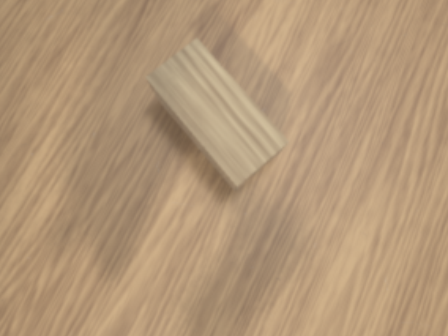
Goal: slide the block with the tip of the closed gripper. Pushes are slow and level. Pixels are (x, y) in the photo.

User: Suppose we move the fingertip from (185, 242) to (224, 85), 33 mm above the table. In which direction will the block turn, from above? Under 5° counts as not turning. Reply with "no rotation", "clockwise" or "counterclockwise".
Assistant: counterclockwise
